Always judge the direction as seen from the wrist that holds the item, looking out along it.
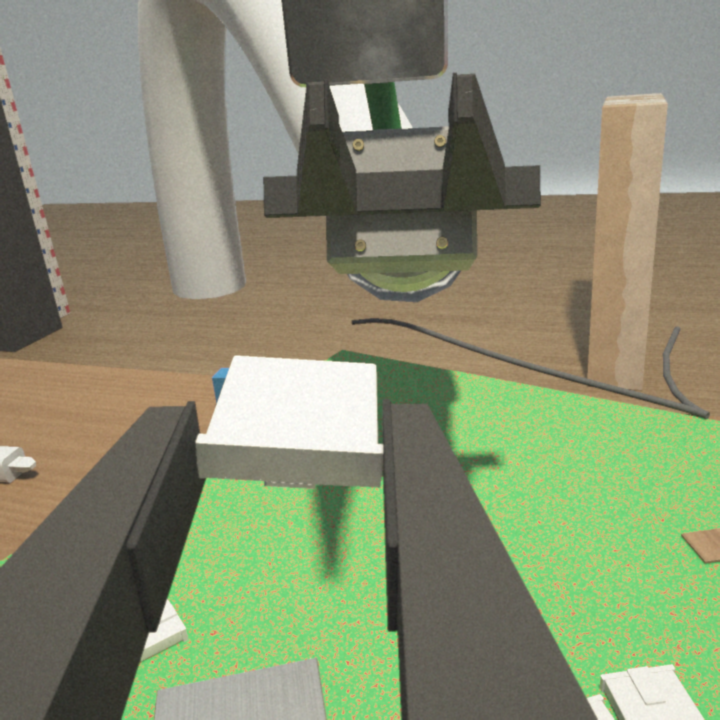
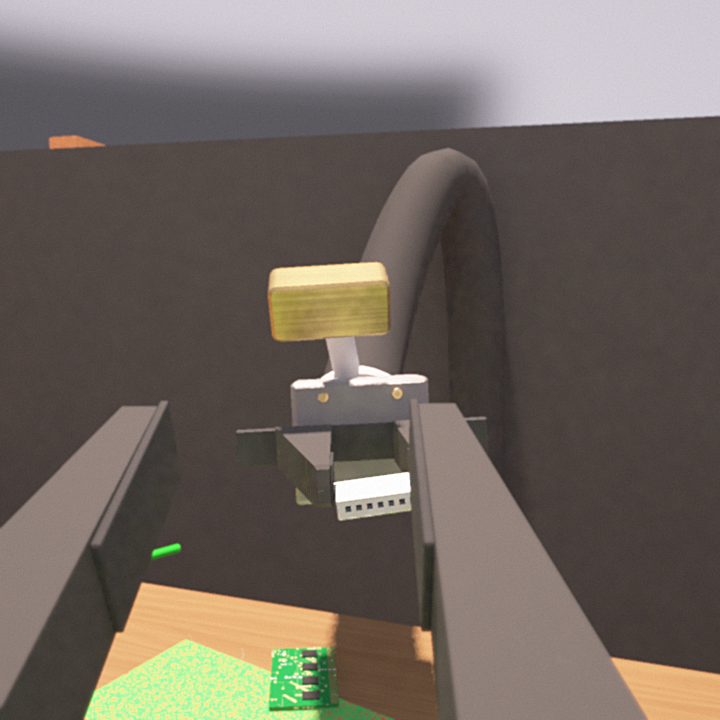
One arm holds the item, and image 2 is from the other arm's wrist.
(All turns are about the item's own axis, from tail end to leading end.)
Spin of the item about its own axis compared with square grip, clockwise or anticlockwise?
Clockwise

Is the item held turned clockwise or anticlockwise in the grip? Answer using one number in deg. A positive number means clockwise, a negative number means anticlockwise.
5
